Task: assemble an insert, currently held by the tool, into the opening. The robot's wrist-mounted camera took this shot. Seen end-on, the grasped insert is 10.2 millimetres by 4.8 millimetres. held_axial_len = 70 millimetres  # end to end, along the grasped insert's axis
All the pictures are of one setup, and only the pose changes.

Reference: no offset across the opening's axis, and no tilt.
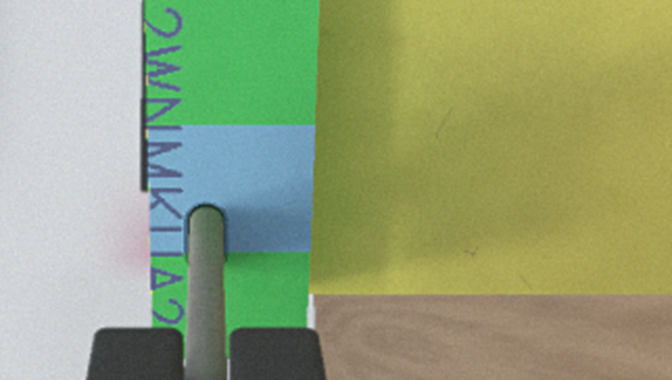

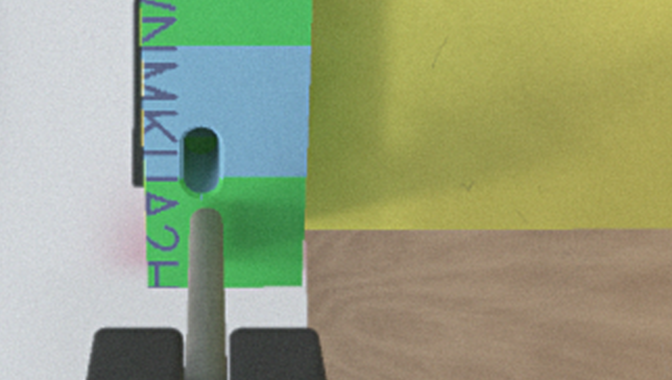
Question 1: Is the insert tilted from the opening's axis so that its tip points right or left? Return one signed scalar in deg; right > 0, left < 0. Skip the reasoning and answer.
0
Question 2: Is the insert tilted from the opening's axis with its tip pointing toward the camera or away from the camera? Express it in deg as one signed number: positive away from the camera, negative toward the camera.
0
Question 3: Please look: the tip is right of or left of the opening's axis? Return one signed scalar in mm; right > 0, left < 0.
0.5
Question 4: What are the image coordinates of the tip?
[206, 238]
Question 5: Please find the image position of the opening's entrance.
[201, 162]
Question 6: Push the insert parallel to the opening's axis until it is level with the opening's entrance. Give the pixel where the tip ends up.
[206, 229]

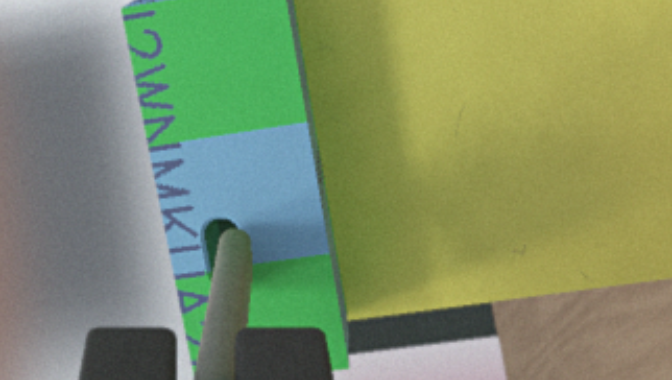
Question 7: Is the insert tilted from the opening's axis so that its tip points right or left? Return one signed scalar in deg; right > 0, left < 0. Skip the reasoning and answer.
-2
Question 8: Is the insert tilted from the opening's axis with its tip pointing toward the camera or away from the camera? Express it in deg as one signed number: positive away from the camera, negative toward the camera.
-3
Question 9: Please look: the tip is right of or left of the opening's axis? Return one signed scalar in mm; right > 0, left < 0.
1.9
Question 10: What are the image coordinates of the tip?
[235, 260]
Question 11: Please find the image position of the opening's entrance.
[224, 252]
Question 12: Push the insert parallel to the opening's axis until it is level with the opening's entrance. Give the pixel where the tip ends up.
[236, 256]

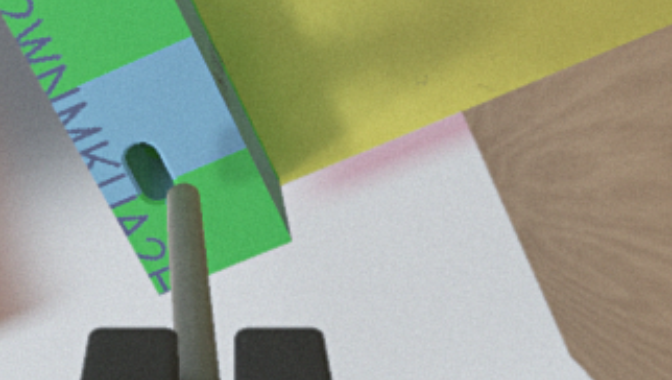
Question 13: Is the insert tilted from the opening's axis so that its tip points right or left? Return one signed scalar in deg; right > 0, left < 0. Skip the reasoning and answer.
-2
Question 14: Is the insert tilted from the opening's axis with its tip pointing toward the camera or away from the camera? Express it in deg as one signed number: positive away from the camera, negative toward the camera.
-3
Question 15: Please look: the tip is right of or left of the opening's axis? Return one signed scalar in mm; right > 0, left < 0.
5.1
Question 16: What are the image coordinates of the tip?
[183, 212]
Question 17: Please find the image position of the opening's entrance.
[149, 173]
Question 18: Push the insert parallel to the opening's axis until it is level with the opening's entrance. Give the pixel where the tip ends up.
[182, 174]

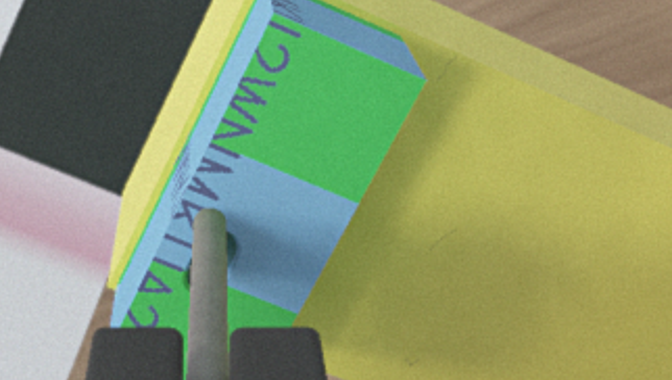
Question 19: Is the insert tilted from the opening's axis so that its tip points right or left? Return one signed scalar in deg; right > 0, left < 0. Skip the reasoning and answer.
1
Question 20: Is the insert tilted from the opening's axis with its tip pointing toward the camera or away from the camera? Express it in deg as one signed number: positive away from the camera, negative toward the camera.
0
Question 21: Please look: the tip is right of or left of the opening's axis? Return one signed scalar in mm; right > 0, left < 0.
-0.2
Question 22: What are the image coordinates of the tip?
[209, 238]
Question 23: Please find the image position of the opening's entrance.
[211, 264]
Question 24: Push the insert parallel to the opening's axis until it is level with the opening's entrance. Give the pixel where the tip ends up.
[209, 238]

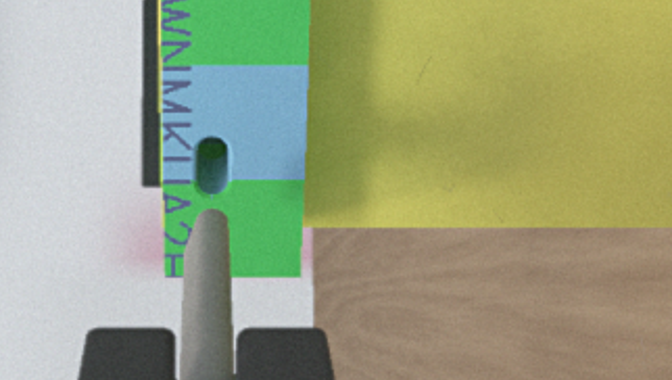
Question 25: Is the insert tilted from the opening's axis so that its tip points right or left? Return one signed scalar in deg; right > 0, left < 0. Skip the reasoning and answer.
0
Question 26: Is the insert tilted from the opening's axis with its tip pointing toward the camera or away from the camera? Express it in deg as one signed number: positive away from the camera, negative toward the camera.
0
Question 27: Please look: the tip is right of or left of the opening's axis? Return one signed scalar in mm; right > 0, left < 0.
-1.1
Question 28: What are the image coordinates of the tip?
[206, 238]
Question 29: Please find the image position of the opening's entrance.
[212, 167]
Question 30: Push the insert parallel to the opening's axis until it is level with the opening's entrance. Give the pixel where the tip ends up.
[206, 173]

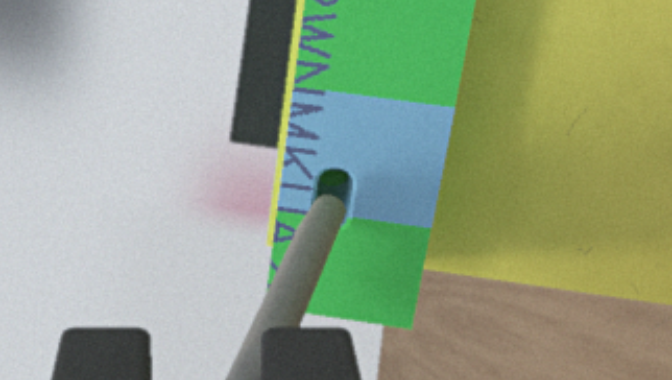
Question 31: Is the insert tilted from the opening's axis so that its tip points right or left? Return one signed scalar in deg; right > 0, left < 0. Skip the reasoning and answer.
11
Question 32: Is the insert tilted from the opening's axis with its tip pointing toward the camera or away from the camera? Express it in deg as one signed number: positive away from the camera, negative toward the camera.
-3
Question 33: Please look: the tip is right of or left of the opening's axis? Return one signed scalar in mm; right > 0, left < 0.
-1.6
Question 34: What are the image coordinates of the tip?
[320, 222]
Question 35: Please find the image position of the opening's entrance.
[333, 200]
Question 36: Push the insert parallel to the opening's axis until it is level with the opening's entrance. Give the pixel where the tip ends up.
[322, 189]
